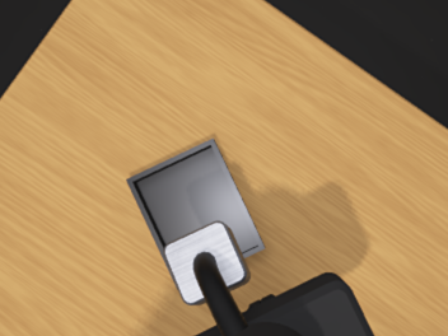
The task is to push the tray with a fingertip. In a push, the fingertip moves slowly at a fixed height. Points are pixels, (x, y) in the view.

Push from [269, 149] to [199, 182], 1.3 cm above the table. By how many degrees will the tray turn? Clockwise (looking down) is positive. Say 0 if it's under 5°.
-19
